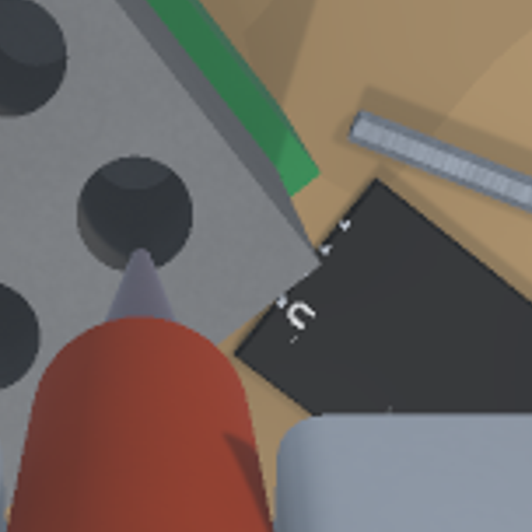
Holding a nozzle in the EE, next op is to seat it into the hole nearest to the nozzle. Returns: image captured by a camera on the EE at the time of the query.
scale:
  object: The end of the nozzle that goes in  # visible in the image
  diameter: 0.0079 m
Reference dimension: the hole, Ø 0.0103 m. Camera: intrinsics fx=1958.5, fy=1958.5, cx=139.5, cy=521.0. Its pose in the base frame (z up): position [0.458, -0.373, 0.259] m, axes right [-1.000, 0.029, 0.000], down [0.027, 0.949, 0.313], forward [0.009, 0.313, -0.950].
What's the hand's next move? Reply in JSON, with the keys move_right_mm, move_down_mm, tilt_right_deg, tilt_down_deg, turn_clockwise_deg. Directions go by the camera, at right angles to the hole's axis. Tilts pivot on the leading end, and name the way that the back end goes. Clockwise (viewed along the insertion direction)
{"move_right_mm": -0.5, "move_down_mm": -0.6, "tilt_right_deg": 0, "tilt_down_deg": 0, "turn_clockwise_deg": 0}

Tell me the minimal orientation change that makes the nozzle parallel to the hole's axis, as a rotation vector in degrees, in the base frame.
[0, 0, 0]

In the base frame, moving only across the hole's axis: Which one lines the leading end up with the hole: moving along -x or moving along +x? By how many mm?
+x, 0.5 mm

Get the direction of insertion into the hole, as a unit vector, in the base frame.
[0.00, 0.00, -1.00]

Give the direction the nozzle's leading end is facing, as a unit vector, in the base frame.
[0.00, 0.00, -1.00]

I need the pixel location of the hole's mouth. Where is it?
(134,215)

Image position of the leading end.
(140,258)

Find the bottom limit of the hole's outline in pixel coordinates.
(134,272)

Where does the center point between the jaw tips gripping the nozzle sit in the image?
(139,525)

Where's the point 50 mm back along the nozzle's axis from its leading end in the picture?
(140,425)

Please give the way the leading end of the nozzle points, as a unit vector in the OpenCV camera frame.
[0.00, -0.31, 0.95]

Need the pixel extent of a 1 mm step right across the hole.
11.3

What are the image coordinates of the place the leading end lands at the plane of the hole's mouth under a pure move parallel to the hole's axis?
(140,221)
